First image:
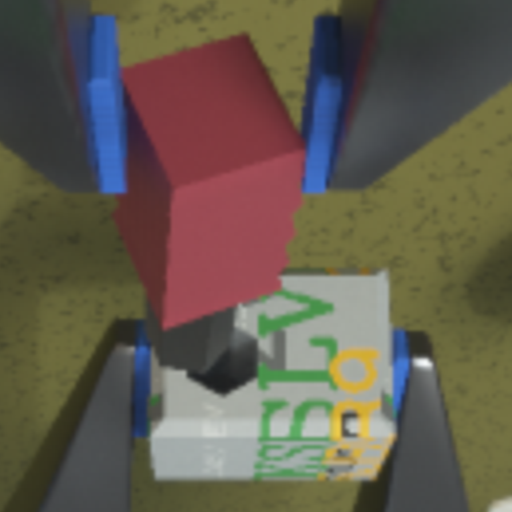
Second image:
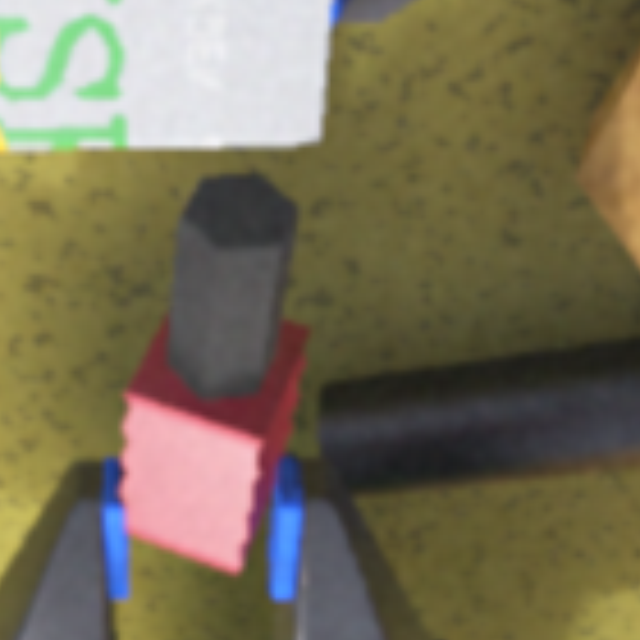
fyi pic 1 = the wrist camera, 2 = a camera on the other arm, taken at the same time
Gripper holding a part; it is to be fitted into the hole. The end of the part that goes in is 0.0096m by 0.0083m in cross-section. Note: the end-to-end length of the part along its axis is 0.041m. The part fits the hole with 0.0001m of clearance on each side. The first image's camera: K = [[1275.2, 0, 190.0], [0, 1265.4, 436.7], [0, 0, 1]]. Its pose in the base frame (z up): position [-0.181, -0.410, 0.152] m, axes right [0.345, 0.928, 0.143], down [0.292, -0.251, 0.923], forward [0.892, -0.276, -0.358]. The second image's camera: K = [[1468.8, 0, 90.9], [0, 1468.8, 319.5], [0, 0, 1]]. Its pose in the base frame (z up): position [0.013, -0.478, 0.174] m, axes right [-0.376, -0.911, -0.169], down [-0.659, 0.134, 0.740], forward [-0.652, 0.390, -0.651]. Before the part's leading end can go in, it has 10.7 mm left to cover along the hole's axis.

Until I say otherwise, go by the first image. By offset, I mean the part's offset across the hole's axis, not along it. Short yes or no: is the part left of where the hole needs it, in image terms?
Yes
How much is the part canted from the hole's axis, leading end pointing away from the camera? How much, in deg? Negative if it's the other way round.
-6
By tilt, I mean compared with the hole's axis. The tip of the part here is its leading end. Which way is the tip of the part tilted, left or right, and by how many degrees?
Left, 3 degrees
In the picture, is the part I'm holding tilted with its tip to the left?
Yes
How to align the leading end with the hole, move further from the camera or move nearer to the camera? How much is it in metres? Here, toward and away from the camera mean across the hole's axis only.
further, 0.0018 m
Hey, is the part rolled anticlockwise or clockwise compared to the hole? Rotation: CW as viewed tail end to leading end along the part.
anticlockwise
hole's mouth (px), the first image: (222, 358)
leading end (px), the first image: (187, 338)
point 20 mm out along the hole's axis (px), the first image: (225, 290)
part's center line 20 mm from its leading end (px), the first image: (197, 243)
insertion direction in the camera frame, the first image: [0.01, 0.29, 0.96]
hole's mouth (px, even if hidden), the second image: (188, 81)
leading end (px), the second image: (240, 209)
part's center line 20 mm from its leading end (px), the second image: (219, 370)
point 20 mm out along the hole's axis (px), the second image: (187, 283)
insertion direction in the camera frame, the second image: [-0.04, -0.72, -0.69]
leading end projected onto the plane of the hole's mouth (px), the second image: (244, 94)
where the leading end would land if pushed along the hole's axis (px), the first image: (188, 371)
